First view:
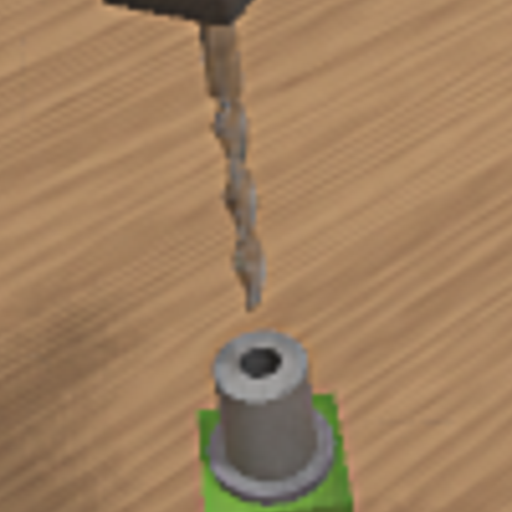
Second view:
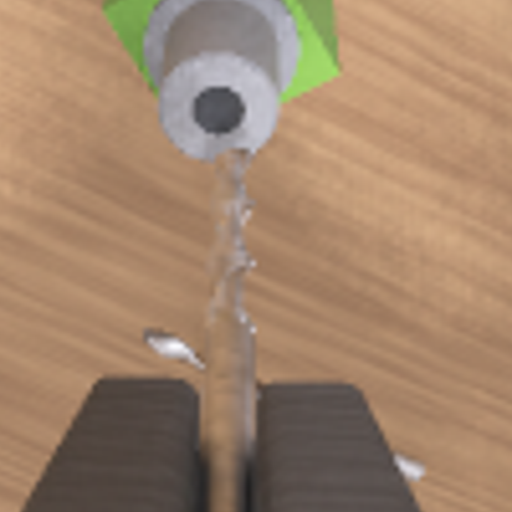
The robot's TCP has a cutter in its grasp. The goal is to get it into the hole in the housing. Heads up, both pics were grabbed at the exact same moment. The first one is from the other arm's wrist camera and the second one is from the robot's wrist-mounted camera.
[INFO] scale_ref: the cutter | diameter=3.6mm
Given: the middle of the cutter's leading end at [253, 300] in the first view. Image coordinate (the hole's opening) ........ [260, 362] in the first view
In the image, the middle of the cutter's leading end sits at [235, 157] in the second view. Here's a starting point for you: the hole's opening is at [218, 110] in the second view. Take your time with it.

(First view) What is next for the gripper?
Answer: Move the cutter 2.0 mm further from the camera. Then guide it straight in.
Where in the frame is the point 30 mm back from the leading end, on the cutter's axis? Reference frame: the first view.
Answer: [224, 76]
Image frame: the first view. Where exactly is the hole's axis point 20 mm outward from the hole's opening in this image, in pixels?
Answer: [242, 229]
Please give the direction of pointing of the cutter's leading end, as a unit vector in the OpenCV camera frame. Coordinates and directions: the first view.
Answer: [0.10, 0.83, 0.54]
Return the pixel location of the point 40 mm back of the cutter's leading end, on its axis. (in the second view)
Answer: [226, 439]
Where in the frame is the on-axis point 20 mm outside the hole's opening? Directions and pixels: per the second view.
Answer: [212, 218]
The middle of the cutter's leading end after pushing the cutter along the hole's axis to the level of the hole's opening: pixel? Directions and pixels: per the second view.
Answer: [236, 98]
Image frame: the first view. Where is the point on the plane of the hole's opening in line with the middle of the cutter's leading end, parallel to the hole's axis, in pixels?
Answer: [263, 375]
